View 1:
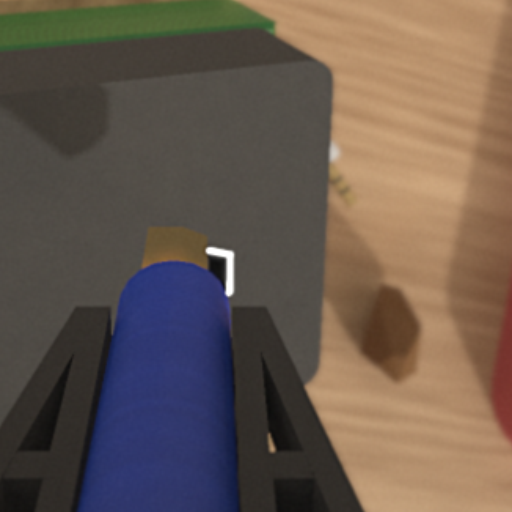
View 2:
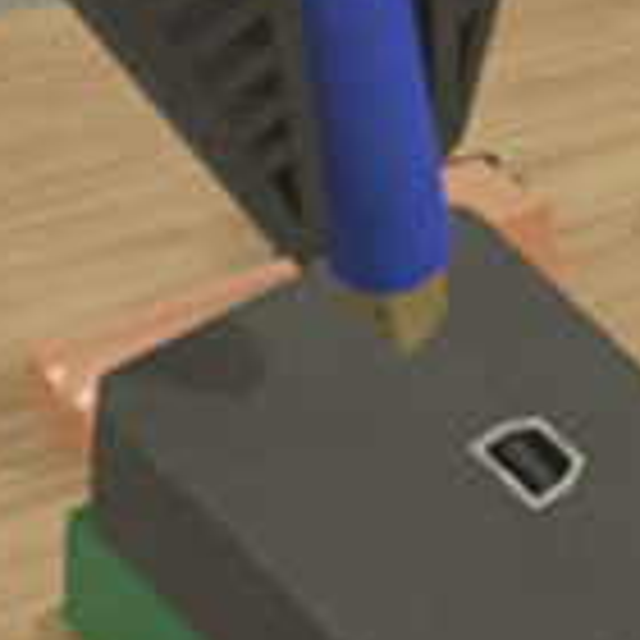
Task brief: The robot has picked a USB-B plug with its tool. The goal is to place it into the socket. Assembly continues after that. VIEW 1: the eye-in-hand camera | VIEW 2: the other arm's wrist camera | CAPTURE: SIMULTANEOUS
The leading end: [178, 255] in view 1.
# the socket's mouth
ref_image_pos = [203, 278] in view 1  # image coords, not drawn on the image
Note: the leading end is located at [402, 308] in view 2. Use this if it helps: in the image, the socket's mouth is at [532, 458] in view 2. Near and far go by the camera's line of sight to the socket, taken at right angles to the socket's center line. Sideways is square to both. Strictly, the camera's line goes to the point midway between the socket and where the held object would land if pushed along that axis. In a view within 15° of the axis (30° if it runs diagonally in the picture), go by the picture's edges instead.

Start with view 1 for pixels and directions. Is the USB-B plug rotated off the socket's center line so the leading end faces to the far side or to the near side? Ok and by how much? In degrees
13° to the far side

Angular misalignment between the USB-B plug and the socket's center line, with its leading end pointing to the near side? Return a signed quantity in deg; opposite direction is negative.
-13

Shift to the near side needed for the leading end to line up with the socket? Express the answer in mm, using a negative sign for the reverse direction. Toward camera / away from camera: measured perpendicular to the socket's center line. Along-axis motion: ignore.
-16.8

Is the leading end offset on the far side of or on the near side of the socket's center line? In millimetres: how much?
16.8 mm to the near side

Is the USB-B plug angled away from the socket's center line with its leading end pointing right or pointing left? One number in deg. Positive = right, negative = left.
17

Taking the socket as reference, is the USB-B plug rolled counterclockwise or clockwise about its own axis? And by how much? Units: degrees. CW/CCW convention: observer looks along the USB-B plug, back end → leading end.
0°

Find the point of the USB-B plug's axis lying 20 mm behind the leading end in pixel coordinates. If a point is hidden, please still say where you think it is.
[171, 350]

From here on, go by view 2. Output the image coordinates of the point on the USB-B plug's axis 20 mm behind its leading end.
[372, 189]

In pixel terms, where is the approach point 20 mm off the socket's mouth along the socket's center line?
[578, 332]

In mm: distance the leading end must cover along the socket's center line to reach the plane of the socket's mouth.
15.4 mm

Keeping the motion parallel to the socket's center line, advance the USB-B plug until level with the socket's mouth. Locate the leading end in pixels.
[378, 408]

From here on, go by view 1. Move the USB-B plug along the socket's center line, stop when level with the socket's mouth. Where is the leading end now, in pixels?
[142, 203]

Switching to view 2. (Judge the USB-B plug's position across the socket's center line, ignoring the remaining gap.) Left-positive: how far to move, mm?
-16.9 mm

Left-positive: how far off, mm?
16.9 mm
